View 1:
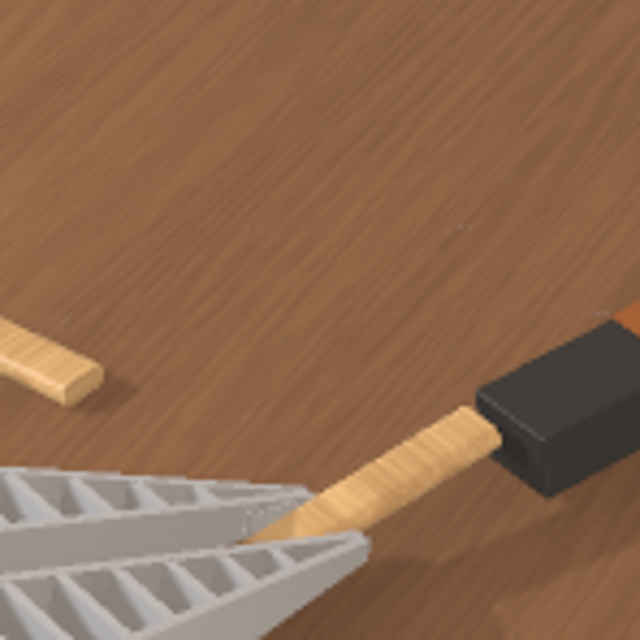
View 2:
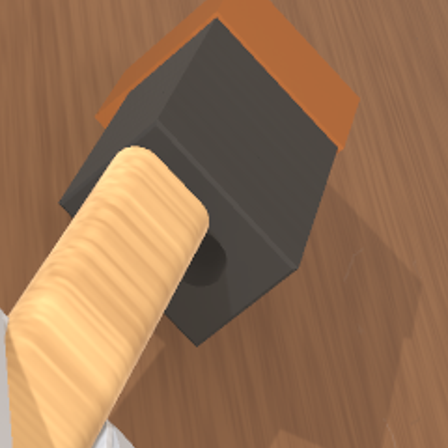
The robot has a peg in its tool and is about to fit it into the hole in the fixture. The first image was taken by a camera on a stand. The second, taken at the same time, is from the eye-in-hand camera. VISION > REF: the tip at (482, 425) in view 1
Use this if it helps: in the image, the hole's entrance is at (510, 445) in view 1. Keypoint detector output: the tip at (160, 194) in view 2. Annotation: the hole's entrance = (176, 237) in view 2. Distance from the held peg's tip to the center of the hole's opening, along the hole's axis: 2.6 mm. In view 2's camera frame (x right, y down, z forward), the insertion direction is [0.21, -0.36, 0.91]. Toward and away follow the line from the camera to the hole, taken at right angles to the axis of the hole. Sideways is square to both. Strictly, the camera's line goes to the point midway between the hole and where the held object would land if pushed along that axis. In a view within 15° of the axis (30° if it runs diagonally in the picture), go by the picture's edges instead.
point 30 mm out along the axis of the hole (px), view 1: (379, 513)
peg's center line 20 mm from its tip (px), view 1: (397, 478)
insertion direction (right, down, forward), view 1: [0.76, -0.39, 0.52]
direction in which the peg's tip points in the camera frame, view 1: [0.75, -0.46, 0.47]
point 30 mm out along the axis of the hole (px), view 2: (108, 377)
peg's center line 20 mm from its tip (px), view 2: (102, 292)
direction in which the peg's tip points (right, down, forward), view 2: [0.27, -0.41, 0.87]
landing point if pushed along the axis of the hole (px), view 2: (166, 184)
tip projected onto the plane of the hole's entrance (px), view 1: (493, 420)

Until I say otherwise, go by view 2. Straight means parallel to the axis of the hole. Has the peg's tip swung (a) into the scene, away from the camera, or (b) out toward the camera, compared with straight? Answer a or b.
b

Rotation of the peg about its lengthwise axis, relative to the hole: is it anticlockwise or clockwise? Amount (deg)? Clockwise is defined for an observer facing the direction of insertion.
0 degrees

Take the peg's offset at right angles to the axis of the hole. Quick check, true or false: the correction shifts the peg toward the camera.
False

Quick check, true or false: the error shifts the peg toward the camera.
True

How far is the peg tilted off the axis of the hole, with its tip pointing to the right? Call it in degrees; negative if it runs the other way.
+2

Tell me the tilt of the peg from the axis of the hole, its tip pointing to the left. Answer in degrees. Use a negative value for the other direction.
-2

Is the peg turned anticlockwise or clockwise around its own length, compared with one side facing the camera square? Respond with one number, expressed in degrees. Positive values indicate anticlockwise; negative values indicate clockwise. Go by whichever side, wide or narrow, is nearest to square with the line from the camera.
-18

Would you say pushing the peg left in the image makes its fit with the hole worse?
Yes

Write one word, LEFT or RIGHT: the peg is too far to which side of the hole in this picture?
LEFT

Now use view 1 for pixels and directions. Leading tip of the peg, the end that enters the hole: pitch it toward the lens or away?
Away

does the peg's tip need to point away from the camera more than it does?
yes
